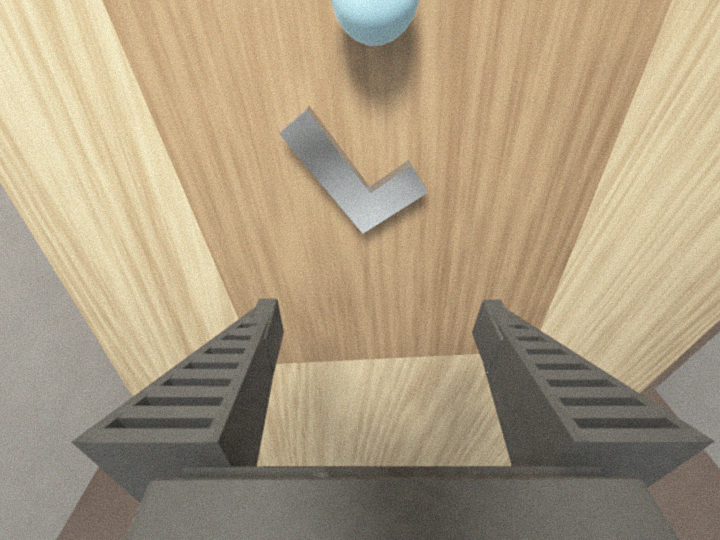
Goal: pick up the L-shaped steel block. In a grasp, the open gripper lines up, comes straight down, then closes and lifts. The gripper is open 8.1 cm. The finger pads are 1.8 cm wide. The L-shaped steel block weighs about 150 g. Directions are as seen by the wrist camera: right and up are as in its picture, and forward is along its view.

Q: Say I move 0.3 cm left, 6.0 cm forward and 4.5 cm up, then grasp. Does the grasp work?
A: No.

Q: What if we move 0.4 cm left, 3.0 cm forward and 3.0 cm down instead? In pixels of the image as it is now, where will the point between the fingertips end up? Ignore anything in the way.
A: [366, 366]

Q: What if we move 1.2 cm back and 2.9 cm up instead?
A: [381, 245]

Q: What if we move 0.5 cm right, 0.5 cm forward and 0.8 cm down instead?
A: [390, 334]

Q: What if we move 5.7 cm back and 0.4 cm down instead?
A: [393, 368]

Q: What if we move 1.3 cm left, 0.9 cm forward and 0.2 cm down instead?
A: [348, 318]

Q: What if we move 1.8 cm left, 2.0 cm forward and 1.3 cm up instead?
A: [338, 282]

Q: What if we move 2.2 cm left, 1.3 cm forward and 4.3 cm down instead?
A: [329, 406]
